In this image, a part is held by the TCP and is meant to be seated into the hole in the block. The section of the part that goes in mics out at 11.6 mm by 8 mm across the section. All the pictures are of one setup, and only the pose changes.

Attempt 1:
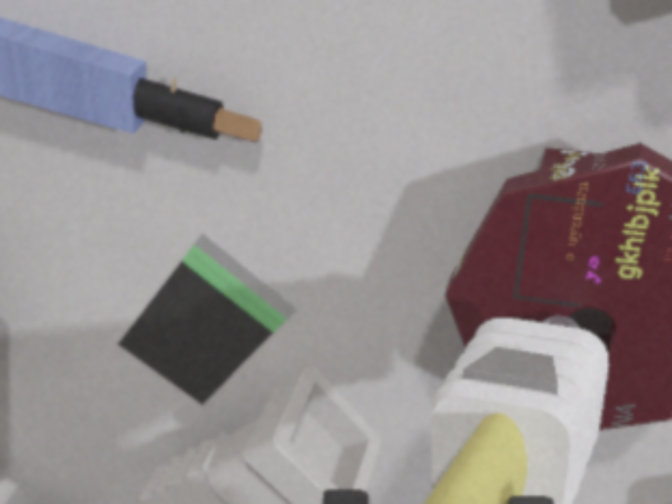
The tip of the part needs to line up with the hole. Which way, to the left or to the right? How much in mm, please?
Right, 4.7 mm
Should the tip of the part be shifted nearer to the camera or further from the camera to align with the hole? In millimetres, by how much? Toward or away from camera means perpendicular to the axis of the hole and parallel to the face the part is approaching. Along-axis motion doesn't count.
Further, 0.4 mm
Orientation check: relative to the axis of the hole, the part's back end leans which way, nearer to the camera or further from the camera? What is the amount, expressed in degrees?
Nearer, 9°
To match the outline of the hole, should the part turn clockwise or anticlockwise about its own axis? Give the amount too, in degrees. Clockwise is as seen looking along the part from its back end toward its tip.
Clockwise, 5°

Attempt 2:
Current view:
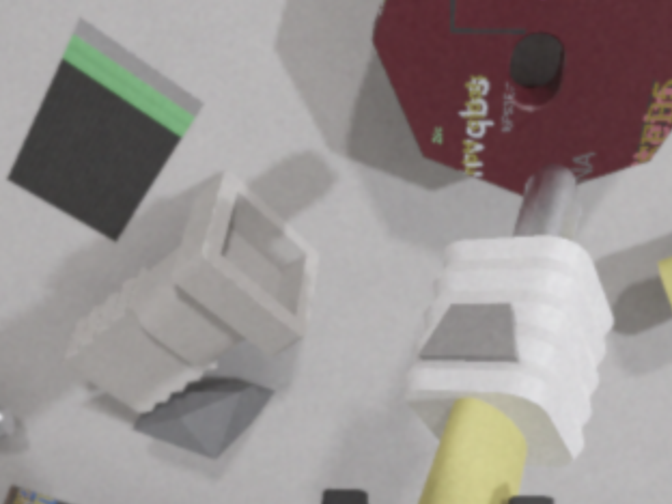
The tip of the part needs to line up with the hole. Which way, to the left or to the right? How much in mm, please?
Left, 2.2 mm
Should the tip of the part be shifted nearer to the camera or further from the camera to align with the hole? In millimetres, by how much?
Nearer, 5.9 mm
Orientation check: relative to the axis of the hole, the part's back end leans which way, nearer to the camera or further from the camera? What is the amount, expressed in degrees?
Further, 14°
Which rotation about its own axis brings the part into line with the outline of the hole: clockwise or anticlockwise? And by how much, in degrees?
Clockwise, 22°

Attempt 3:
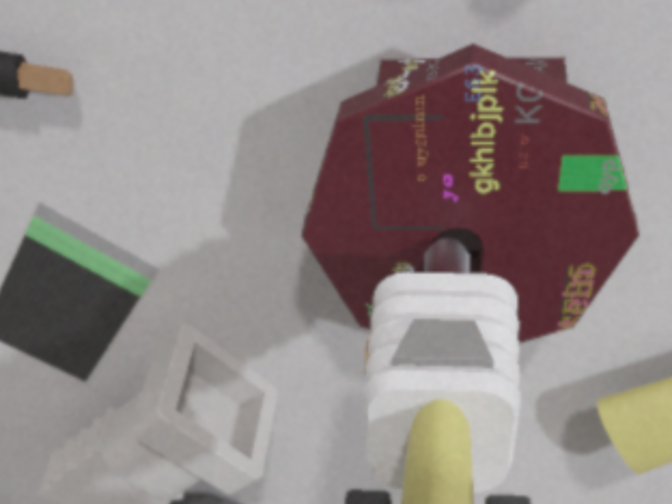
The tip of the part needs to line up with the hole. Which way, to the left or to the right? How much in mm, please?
Right, 1.8 mm
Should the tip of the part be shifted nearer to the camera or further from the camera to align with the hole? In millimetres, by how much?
Further, 0.4 mm
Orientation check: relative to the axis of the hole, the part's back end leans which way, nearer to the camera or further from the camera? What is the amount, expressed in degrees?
0°
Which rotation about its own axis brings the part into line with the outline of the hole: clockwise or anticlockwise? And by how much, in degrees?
Anticlockwise, 2°

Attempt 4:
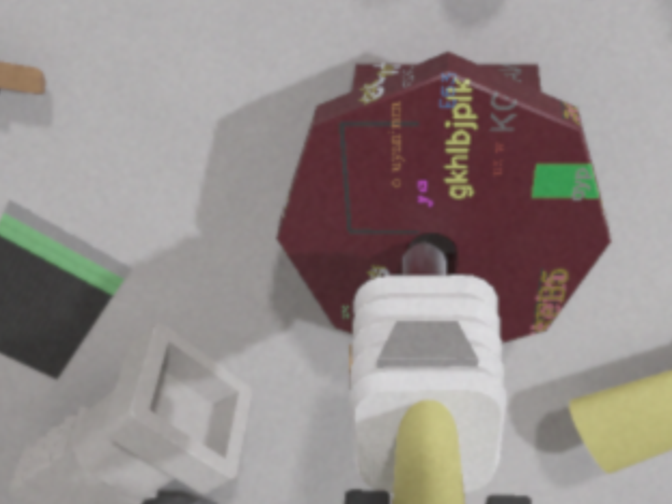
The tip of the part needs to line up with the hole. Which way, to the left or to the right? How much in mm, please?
Right, 1.5 mm
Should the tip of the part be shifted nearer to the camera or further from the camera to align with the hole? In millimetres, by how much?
Further, 0.4 mm
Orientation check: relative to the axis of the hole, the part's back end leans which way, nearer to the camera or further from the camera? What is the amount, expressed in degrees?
Nearer, 2°
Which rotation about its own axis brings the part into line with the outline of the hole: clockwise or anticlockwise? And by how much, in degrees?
0°

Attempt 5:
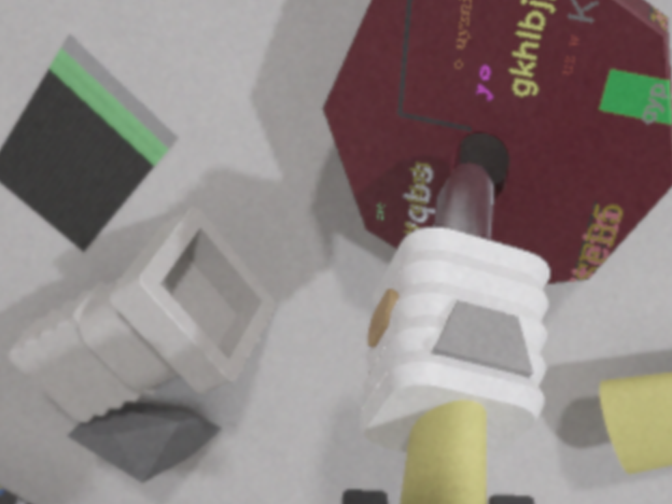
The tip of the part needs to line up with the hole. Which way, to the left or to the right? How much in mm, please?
Right, 1.5 mm
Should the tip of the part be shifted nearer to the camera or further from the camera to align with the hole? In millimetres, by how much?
Further, 1.3 mm
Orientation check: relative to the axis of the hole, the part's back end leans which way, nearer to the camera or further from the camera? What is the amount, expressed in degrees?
Further, 18°
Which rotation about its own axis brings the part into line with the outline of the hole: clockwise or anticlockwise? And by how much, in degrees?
Anticlockwise, 17°

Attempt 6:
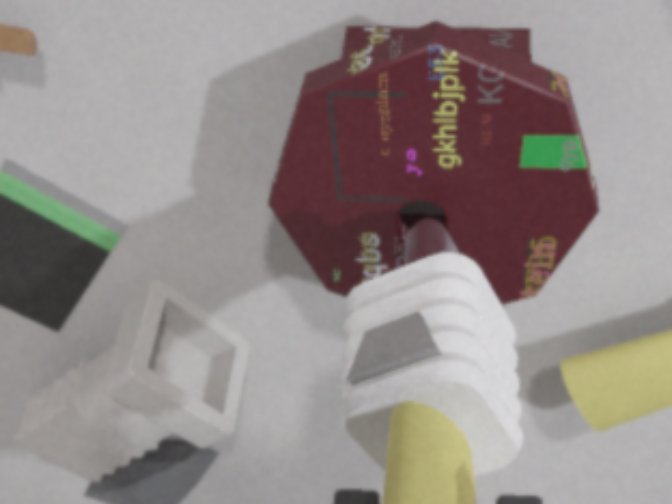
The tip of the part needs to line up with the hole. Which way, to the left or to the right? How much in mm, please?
Left, 2.1 mm
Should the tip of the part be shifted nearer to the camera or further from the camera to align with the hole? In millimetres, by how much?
Further, 3.9 mm
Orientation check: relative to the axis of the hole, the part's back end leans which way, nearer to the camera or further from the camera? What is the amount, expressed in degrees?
Nearer, 1°
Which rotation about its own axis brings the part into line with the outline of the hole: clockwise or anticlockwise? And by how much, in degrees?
Clockwise, 27°
